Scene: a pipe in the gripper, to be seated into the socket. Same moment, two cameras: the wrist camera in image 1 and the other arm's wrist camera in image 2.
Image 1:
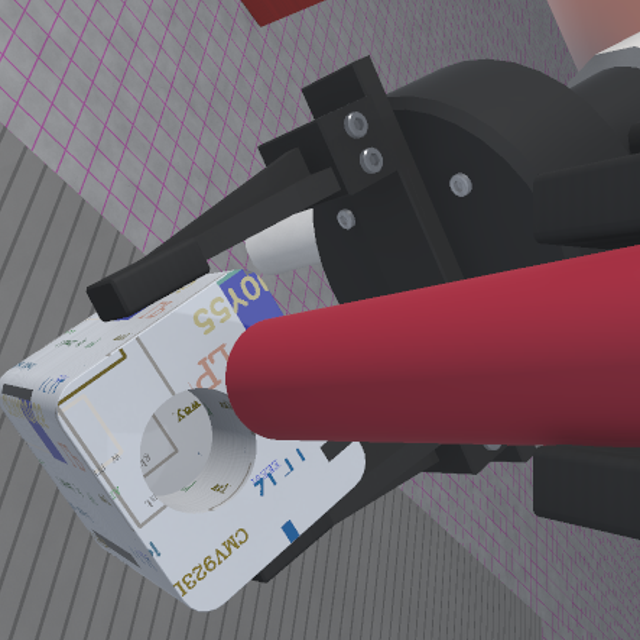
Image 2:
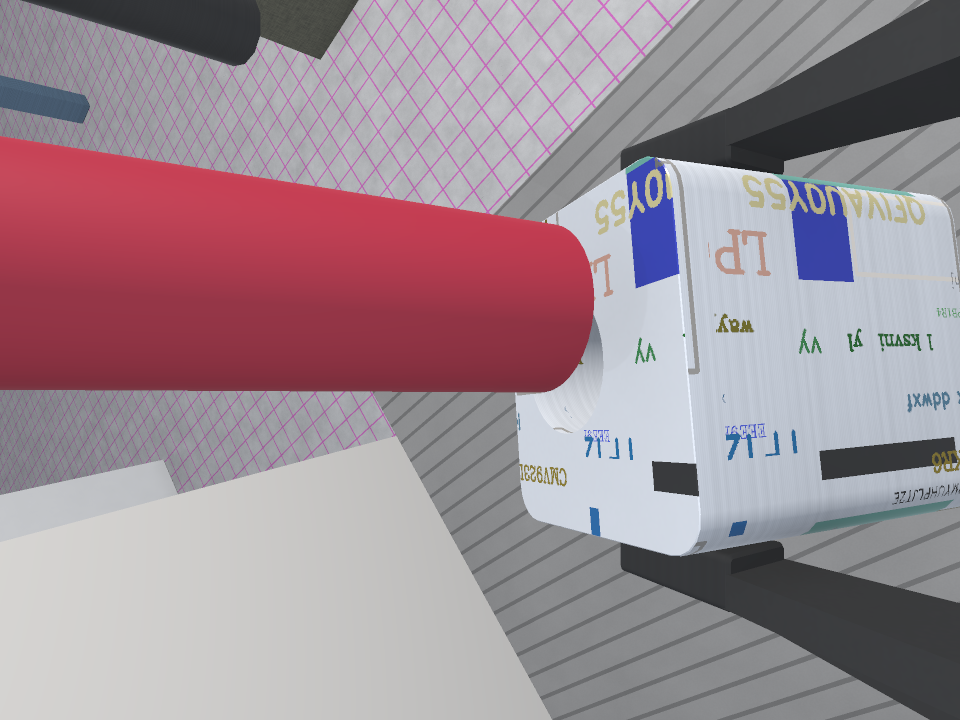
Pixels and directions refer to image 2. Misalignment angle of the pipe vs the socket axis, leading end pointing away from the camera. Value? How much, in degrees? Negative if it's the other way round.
5
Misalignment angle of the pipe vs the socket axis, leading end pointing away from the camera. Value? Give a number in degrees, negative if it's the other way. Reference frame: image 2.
5
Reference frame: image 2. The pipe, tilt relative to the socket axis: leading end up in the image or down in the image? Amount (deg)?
Down, 3 degrees
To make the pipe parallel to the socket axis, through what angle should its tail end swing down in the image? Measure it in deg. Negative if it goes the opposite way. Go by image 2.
3
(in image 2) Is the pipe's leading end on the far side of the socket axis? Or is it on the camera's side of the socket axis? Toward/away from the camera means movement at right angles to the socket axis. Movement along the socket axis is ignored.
Camera's side
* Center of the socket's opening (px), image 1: [200, 450]
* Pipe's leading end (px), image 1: [279, 378]
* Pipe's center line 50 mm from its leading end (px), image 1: [485, 360]
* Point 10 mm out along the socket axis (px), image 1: [223, 457]
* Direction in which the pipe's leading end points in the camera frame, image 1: [-0.56, 0.10, 0.82]
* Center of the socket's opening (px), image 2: [562, 361]
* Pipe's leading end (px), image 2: [541, 308]
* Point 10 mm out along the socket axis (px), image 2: [502, 362]
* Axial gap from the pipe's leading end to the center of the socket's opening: 11 mm
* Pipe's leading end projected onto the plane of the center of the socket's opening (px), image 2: [618, 310]
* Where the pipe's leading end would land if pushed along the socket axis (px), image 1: [250, 376]
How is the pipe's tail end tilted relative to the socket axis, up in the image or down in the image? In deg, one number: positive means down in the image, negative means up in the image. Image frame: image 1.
-5
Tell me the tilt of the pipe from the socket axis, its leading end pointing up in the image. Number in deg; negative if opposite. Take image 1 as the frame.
-5
